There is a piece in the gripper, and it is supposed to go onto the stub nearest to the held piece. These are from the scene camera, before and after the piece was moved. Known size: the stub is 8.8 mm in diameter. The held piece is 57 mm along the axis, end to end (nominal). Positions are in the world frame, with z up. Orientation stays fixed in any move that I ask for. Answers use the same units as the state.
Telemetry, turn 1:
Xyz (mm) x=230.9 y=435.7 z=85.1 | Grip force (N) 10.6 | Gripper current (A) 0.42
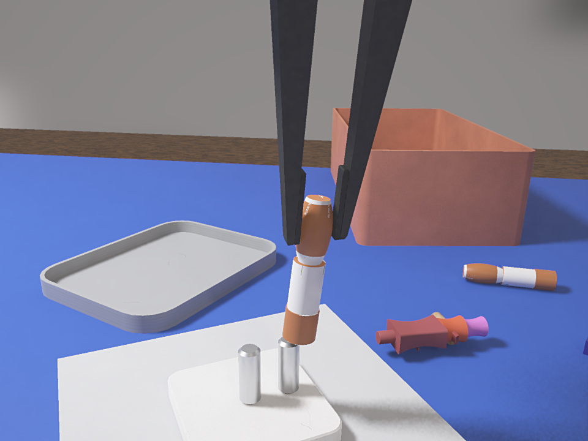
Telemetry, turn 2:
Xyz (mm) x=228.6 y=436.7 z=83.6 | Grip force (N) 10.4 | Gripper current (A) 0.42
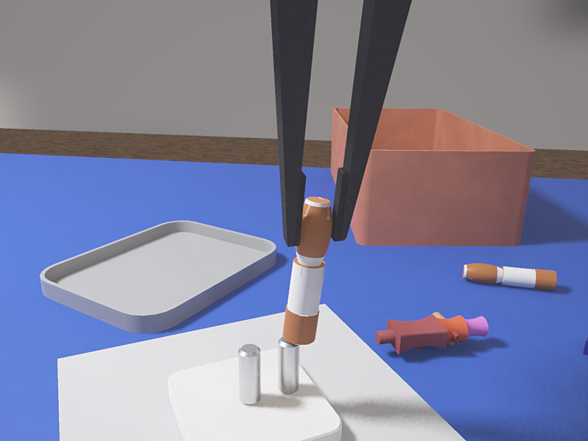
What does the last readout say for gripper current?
0.42 A
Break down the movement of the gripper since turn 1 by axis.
x=-2.3 y=1.0 z=-1.5
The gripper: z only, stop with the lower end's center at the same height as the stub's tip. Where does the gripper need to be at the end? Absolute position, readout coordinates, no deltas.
x=228.6 y=436.7 z=82.5
